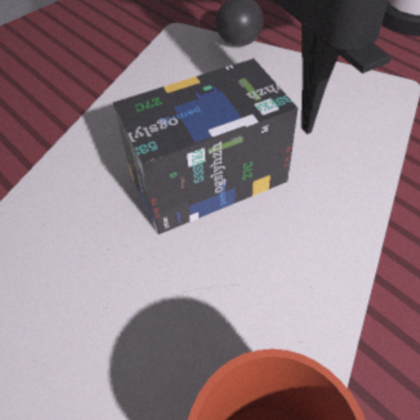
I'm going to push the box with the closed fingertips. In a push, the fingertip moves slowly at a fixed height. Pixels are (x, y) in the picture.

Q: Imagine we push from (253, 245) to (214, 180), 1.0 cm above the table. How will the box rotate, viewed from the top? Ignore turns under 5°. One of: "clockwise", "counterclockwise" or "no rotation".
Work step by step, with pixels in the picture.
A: In the picture, it goes mostly up.
The center of mass is at (207, 145). Projected to the push's height, it's at (208, 171).
The push's line passes through the center of mass.
Pushing up, through the center of mass, slides it with almost no turn.
Answer: no rotation
